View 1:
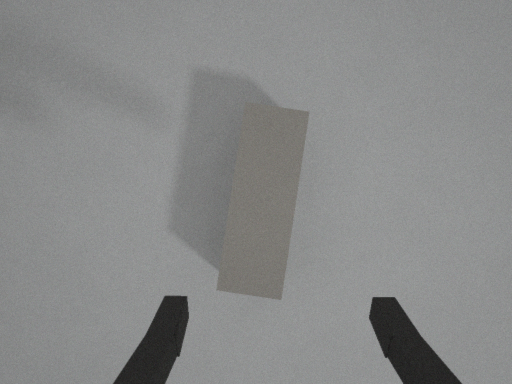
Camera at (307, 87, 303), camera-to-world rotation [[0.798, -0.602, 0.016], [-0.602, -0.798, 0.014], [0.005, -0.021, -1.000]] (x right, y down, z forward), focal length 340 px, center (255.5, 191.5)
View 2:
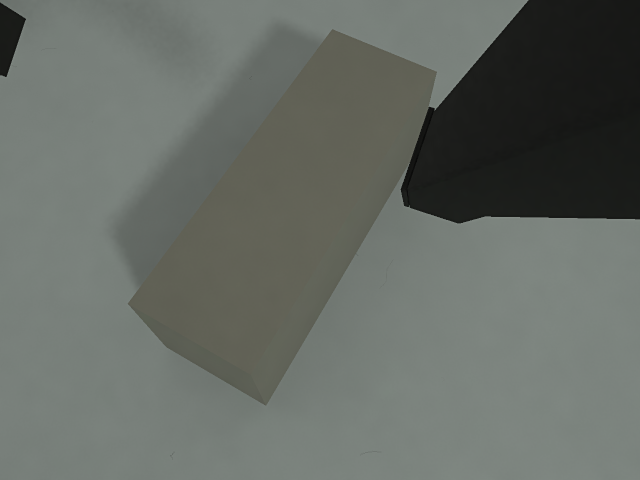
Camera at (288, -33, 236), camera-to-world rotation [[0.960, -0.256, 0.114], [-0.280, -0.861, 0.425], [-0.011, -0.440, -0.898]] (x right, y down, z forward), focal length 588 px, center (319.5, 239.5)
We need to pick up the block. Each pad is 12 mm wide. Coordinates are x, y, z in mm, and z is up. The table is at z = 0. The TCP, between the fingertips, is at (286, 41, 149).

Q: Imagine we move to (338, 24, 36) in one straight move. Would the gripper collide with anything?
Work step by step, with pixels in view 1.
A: Path of the gripper's tip: (279, 306) to (334, 238)
Height above the table: 149 mm to 36 mm
After 105 mm, a finger hits the block at (270, 252).
Answer: Yes
